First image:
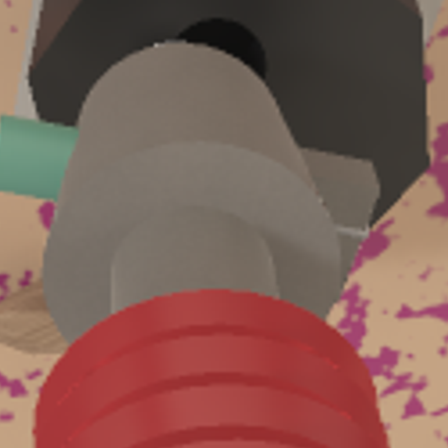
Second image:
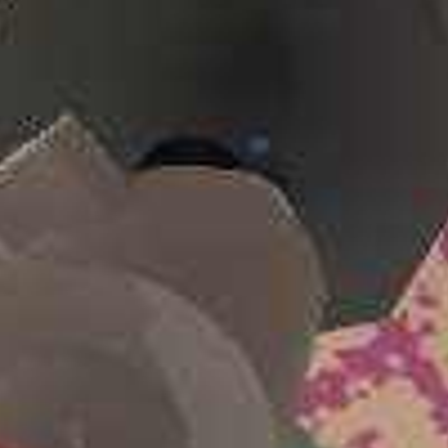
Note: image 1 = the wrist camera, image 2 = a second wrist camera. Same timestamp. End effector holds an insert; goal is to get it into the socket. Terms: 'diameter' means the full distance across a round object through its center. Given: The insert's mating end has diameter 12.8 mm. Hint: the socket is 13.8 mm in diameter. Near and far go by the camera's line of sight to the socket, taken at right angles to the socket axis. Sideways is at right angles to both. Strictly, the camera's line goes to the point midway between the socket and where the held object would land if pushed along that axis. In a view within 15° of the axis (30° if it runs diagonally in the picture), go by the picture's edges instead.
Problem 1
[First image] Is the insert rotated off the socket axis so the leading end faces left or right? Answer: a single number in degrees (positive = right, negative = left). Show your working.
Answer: Leading end at (173, 83)
50 mm back along its center line: (193, 291)
If it were straight, that would be at (171, 293)
The difference has a component of 21.9 px right
At about 9.25 px/mm, that's 21.9 / 9.25 = 2.4 mm
Its rear end leans asin(2.4 / 50) = 3° that way, so its leading end points left
So: -3
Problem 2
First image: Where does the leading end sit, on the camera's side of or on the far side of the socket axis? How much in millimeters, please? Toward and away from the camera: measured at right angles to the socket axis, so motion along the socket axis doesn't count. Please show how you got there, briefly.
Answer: The first image: leading end at (173, 83), socket at (216, 66)
The second image: leading end at (240, 222), socket at (193, 193)
Let g be the gap along the axis, d the offset away from the first image's camera, and s the offset to the right in the first image
s ≈ -5.9 mm
In the first image it looks 2.0 mm out along the axis: 0.43 g + 0.9 d + 0.03 s = 2.0
In the second image it looks 0.2 mm out along the axis: 0.46 g - 0.88 d - 0.07 s = 0.2
Solving: g = 2.2 mm, d = 1.4 mm
So: 1.4 mm to the far side
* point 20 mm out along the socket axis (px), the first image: (219, 137)
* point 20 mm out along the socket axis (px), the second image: (142, 273)
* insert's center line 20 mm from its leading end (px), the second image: (185, 301)
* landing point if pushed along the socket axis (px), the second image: (244, 214)
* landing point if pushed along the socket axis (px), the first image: (174, 77)
